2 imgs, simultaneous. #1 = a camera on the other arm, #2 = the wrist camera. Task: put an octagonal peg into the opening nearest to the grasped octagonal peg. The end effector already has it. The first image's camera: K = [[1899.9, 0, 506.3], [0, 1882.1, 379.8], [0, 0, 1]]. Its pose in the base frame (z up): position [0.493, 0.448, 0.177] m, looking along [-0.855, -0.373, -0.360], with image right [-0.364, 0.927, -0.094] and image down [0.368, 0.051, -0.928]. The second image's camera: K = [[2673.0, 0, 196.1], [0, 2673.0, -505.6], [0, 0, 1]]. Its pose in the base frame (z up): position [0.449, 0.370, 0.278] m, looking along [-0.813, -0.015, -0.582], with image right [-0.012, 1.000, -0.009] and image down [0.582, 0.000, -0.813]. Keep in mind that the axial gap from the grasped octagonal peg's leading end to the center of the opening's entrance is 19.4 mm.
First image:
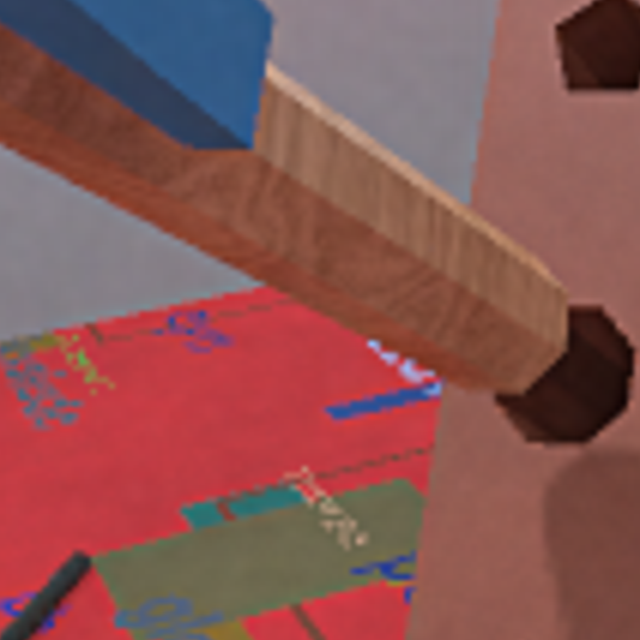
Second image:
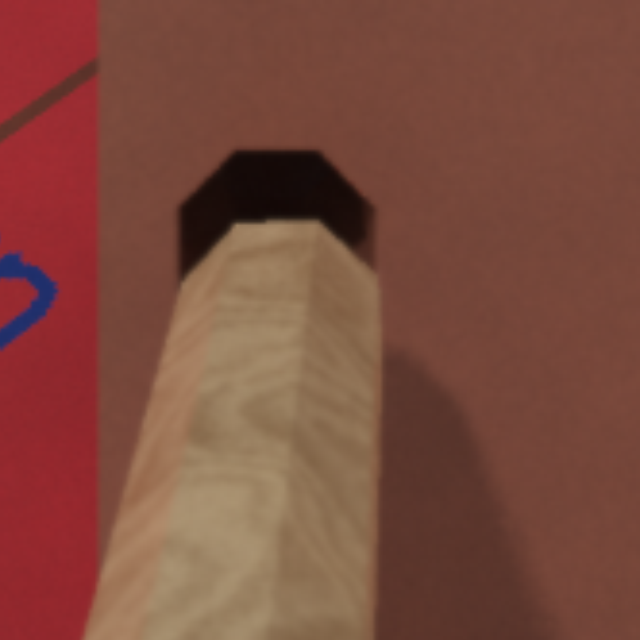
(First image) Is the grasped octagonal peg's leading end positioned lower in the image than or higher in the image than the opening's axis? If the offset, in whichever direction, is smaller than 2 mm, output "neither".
neither
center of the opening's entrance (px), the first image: (563, 375)
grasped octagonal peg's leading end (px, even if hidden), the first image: (505, 326)
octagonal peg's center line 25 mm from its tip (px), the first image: (394, 257)
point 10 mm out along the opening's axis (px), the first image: (533, 353)
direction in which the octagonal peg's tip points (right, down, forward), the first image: [0.41, 0.23, 0.88]
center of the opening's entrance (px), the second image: (277, 249)
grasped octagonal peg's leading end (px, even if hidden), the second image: (282, 316)
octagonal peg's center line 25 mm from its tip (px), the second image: (264, 436)
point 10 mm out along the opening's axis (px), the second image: (279, 285)
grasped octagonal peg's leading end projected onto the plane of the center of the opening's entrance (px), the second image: (278, 244)
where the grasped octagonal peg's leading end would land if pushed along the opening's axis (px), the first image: (564, 371)

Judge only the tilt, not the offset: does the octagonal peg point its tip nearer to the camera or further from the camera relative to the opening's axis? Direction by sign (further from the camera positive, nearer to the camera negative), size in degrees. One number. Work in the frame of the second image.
0
